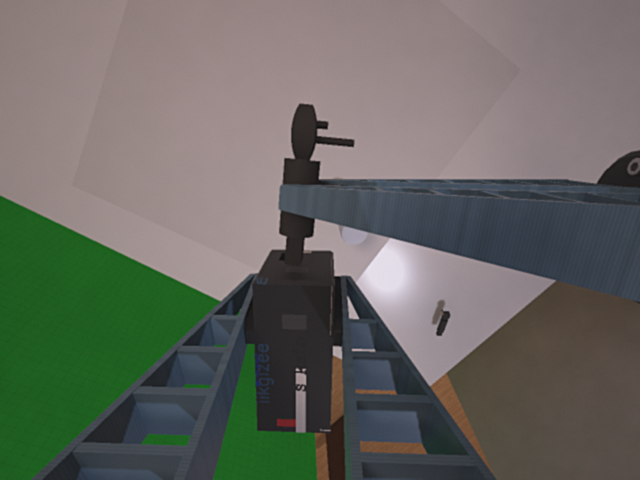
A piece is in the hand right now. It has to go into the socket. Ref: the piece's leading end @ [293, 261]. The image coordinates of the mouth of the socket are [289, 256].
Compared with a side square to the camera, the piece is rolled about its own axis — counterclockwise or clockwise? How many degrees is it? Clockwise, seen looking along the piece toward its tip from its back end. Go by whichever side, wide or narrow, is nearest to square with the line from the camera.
Clockwise, 6°
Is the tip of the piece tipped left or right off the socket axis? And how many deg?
Left, 5°
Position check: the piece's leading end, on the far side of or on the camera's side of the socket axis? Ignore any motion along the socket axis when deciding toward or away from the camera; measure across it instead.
Camera's side
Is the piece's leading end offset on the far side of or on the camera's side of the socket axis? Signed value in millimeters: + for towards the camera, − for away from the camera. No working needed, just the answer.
9.3
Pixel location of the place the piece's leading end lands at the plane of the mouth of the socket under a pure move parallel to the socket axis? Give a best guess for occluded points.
[293, 267]
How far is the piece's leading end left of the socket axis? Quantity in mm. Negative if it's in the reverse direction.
-1.3
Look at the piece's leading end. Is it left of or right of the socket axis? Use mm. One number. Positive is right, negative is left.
1.3
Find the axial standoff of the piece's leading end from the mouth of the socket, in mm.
1.7 mm
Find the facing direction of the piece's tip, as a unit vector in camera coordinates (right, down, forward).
[-0.10, 0.97, 0.22]
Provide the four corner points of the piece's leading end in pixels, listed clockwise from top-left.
[287, 257], [303, 258], [300, 265], [284, 264]
